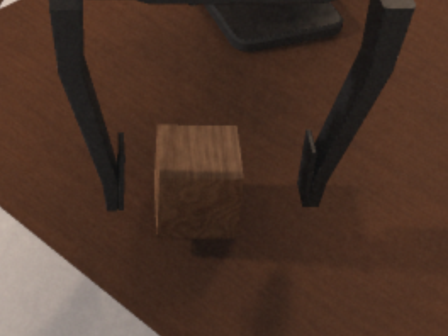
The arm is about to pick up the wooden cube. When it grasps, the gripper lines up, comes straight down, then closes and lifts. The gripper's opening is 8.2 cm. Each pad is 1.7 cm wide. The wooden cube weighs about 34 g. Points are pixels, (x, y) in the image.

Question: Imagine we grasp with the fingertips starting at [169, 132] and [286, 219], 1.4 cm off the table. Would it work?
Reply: No.
